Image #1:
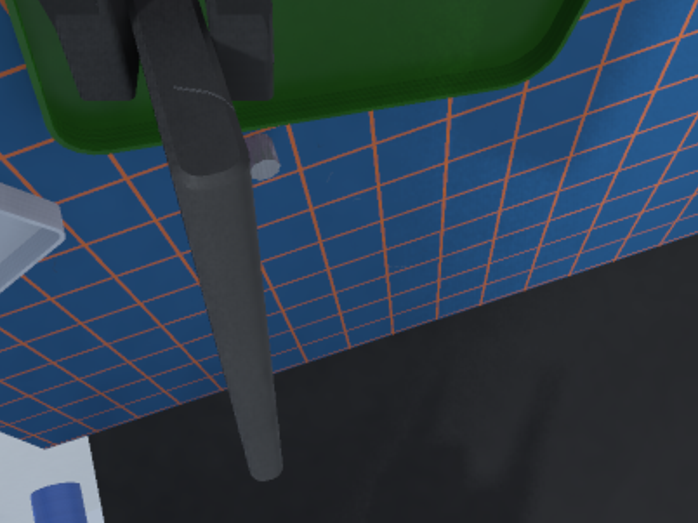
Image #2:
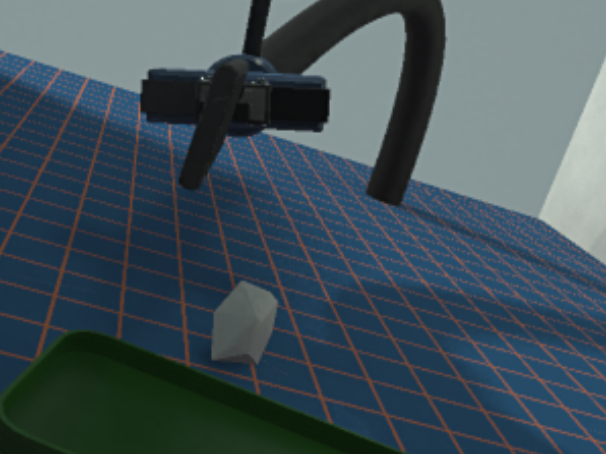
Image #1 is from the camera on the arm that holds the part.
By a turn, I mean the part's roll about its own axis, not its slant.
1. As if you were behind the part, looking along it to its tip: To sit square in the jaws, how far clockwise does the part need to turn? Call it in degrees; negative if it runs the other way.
16
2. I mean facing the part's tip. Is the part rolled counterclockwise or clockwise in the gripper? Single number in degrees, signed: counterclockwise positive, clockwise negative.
-16
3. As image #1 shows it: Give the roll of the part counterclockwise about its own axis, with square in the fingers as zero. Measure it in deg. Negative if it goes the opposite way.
16
